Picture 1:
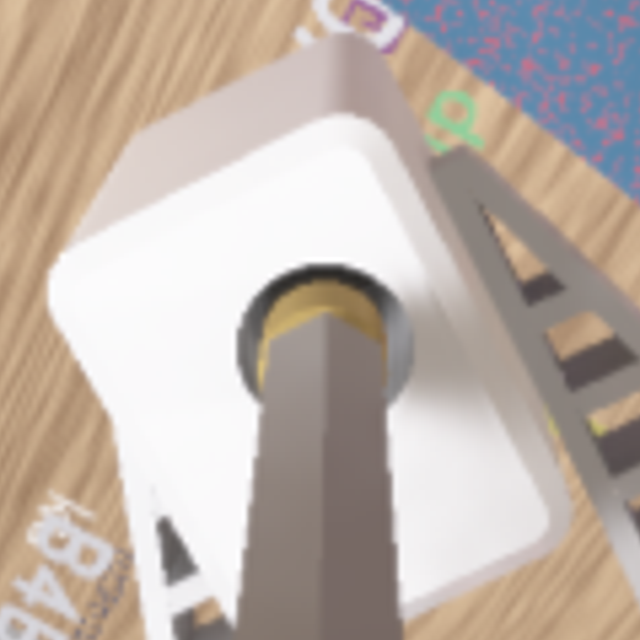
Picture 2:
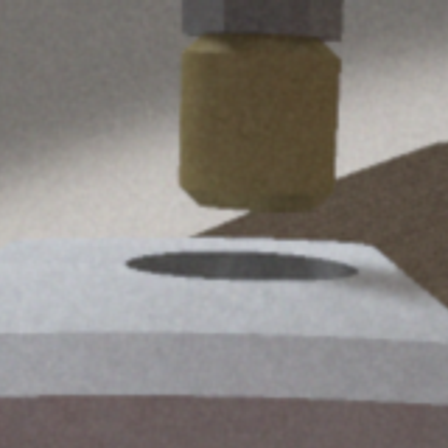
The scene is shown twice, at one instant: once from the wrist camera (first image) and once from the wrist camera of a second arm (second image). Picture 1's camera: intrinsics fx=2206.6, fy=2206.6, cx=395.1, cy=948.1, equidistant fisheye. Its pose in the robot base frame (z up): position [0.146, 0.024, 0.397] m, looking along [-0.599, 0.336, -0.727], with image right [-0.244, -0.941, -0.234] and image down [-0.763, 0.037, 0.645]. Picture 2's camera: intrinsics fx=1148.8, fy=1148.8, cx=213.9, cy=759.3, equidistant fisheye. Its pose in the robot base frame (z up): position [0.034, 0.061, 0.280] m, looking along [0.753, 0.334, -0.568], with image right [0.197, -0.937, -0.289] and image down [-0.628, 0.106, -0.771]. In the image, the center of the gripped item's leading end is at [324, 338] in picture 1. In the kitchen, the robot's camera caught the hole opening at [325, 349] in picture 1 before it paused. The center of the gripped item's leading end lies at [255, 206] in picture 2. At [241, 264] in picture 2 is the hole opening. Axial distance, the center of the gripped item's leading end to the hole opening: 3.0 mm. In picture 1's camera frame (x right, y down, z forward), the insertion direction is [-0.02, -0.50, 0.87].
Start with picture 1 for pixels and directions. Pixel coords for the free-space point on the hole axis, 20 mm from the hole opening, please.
[321, 433]

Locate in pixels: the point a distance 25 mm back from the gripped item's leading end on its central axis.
[321, 449]

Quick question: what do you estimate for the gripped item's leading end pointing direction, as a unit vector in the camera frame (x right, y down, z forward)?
[-0.02, -0.50, 0.86]

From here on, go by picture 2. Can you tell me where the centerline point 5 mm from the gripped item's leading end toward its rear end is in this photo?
[259, 113]

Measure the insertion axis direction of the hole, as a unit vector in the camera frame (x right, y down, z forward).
[-0.02, 0.84, 0.54]

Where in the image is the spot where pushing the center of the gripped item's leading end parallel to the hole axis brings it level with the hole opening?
[254, 261]

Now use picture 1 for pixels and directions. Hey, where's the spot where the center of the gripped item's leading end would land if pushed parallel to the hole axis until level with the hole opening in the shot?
[325, 327]

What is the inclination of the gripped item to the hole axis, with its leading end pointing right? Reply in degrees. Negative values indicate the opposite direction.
-0.3

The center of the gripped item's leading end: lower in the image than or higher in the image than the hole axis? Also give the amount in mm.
Higher, 2 mm

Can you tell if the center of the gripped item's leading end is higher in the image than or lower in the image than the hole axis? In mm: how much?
Higher, 2 mm

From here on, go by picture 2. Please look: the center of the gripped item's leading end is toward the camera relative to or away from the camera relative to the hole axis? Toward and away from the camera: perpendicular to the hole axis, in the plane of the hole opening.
Away
